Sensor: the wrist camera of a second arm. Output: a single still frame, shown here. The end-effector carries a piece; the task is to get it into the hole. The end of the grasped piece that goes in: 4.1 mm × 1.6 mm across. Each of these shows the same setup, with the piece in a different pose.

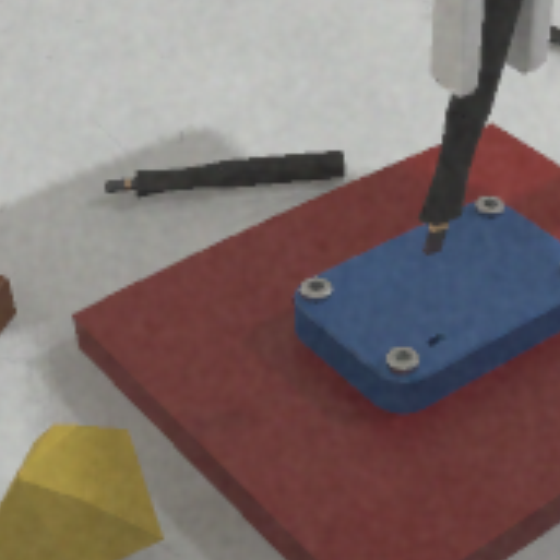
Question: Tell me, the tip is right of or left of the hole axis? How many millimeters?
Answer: 2.3 mm left
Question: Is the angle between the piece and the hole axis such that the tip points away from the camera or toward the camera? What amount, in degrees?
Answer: 8° toward
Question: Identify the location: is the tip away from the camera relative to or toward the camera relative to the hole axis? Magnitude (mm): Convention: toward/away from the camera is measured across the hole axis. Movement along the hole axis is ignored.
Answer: 0.8 mm toward
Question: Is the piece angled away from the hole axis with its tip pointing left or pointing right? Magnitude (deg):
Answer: 9° left
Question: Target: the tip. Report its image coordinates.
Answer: (430, 251)
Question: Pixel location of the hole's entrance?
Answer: (436, 339)
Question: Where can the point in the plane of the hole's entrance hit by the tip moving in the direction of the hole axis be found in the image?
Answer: (424, 341)

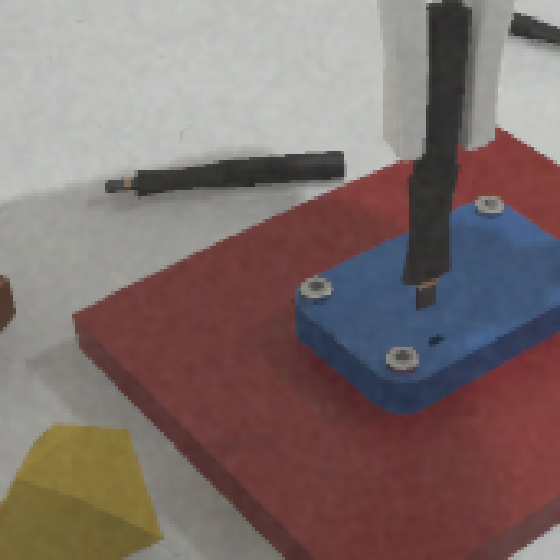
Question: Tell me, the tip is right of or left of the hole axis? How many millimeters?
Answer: 2.9 mm left
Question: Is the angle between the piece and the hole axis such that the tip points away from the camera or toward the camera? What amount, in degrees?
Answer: 0°
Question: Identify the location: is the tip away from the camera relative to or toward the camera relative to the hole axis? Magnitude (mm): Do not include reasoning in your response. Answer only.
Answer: 7.7 mm toward
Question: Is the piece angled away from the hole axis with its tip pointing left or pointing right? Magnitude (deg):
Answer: 0°
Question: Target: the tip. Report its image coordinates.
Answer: (423, 305)
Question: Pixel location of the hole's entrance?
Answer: (436, 339)
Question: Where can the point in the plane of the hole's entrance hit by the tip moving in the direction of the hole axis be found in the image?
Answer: (419, 363)

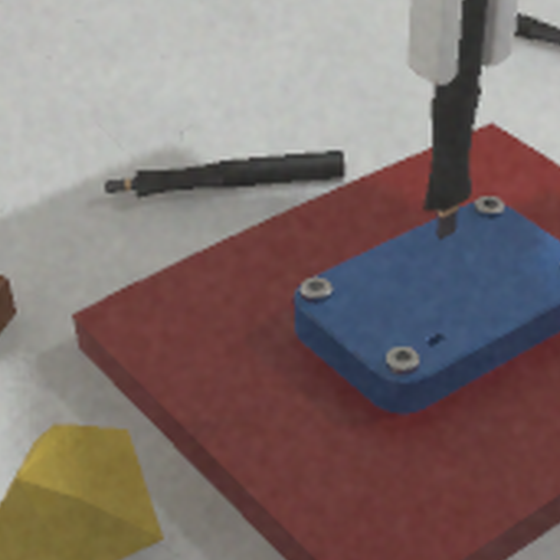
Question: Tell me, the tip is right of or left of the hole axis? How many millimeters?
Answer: 0.0 mm
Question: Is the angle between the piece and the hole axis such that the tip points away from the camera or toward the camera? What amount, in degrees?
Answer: 0°
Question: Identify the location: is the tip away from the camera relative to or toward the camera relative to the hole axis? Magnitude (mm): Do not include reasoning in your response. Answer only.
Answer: 0.0 mm
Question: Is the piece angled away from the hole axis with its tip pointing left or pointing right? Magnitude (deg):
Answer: 0°
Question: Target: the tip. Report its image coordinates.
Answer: (444, 234)
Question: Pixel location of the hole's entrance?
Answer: (436, 339)
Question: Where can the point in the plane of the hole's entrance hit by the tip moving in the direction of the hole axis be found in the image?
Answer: (436, 339)

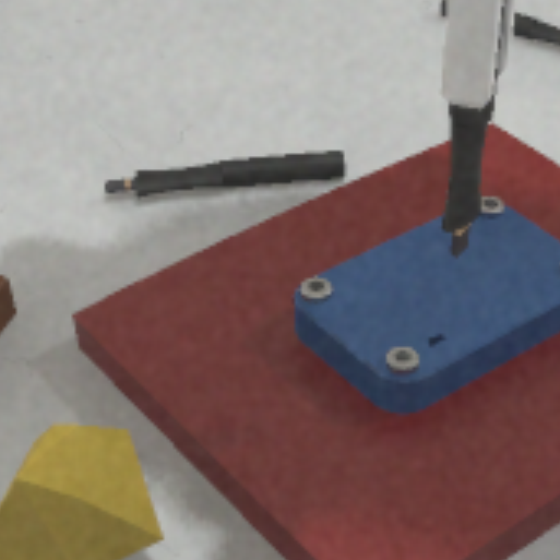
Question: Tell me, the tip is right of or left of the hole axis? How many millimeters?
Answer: 2.8 mm right
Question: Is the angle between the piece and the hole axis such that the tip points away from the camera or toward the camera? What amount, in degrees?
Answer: 0°
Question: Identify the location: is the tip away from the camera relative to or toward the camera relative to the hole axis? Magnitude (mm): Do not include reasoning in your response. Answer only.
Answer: 2.4 mm toward
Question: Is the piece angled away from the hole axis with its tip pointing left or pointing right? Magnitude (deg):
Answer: 0°
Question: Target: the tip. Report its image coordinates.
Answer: (458, 251)
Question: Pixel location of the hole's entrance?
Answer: (436, 339)
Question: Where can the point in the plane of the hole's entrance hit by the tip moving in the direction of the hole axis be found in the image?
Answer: (449, 348)

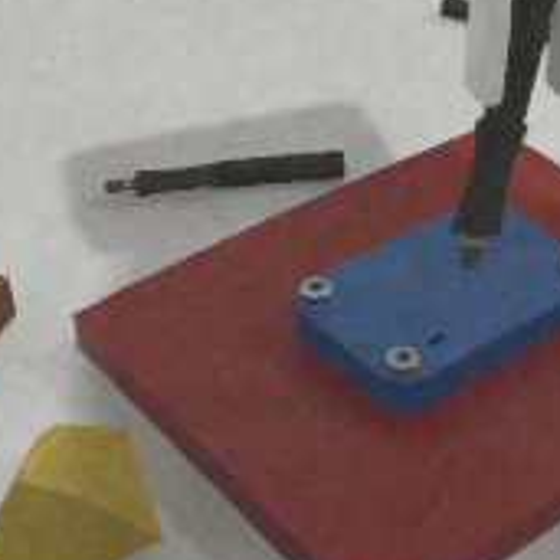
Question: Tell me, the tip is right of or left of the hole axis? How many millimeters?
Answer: 4.7 mm right
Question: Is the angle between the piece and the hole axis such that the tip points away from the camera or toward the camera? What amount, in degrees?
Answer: 17° toward
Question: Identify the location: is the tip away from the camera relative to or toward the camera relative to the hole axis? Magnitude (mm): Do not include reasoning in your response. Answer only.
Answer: 3.5 mm away
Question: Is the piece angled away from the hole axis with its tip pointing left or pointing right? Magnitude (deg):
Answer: 8° left
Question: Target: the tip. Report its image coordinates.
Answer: (466, 268)
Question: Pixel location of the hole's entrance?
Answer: (436, 339)
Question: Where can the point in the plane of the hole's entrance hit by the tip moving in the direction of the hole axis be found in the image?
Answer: (460, 330)

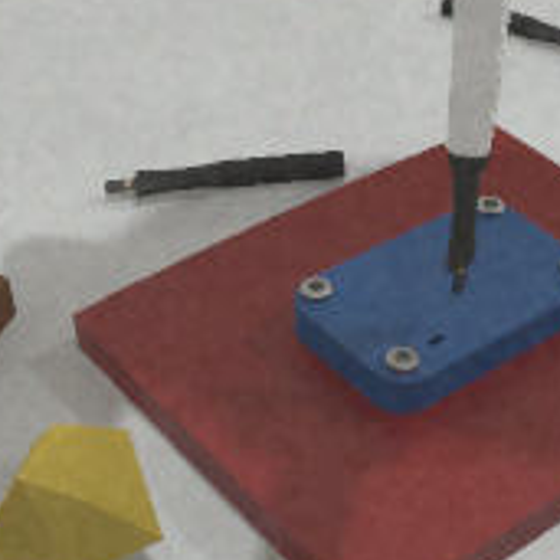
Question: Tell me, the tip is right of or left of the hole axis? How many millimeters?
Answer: 3.7 mm right
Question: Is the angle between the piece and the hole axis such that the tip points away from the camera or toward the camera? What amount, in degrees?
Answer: 2° toward
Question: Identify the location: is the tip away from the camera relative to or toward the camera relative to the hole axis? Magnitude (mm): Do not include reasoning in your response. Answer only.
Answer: 6.3 mm away
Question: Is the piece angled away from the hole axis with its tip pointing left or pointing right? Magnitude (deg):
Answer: 1° right
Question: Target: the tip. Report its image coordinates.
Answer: (458, 289)
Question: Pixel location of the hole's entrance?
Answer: (436, 339)
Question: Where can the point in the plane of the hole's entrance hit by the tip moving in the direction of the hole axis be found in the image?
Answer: (455, 320)

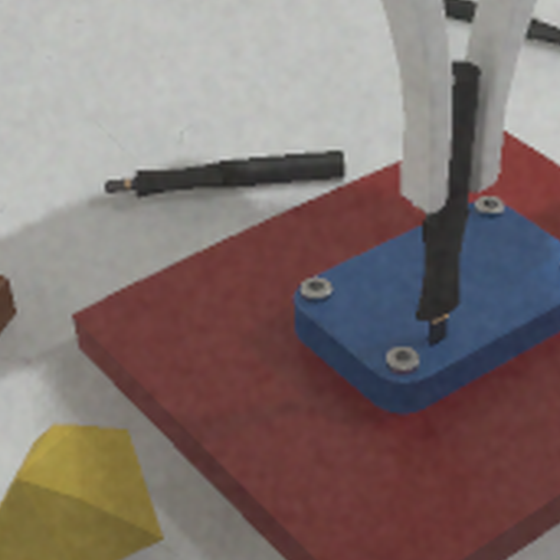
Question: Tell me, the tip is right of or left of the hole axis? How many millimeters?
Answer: 0.0 mm
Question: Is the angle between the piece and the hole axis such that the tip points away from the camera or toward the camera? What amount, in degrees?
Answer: 0°
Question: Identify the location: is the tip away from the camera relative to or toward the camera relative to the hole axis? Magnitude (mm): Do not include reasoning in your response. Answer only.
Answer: 0.1 mm away
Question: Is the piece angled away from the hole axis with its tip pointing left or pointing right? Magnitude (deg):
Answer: 0°
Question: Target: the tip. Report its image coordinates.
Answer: (435, 338)
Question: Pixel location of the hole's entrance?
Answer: (436, 339)
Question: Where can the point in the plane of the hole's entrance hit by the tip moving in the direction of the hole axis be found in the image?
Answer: (435, 338)

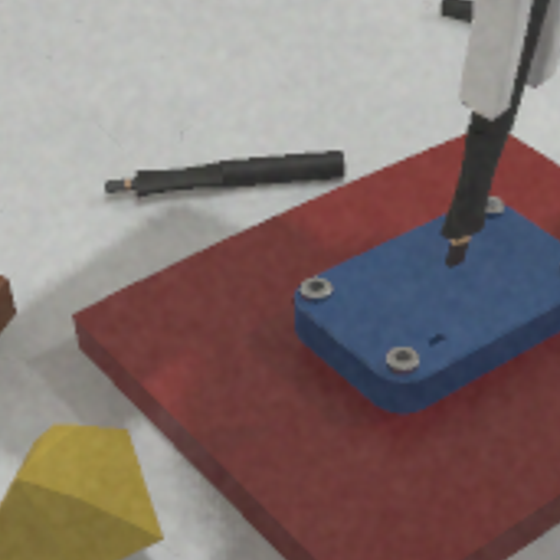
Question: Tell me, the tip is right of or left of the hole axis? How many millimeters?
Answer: 2.0 mm right
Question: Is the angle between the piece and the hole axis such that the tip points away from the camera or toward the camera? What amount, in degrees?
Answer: 4° toward
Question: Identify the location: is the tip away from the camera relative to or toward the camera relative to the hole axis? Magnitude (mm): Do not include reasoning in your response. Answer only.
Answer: 3.5 mm toward
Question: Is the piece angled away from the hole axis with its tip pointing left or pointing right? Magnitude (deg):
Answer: 8° left
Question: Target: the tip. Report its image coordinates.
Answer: (453, 263)
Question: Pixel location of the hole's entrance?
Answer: (436, 339)
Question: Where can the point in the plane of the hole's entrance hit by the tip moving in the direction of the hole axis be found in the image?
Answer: (445, 351)
